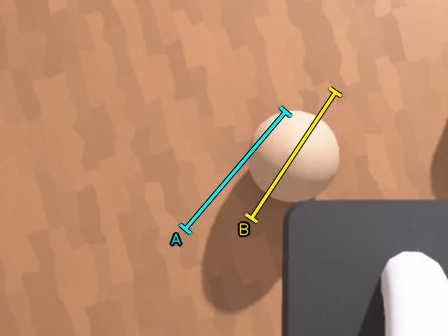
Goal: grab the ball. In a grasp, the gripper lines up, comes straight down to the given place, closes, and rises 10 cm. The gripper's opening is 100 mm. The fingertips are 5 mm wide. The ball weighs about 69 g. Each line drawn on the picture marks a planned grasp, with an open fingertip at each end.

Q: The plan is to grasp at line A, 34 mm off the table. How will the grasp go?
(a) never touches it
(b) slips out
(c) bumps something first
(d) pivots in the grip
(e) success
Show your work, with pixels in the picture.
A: Open fingertips: (185, 229) and (285, 111)
Way in: a finger hits the ball at (287, 111).
Answer: c
